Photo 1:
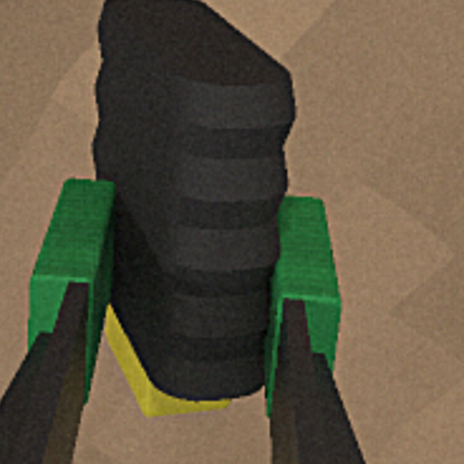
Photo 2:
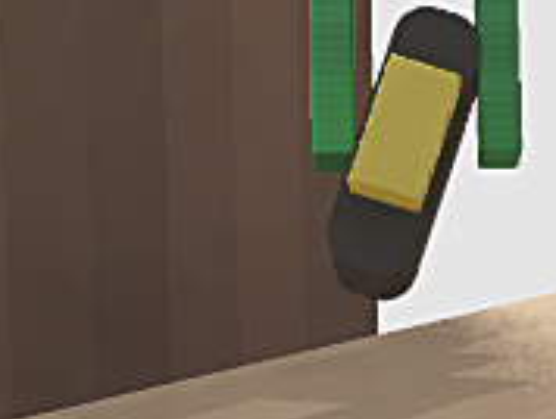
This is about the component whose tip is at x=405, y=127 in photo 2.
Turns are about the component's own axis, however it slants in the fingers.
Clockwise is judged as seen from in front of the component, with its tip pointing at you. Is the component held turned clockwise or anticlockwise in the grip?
clockwise
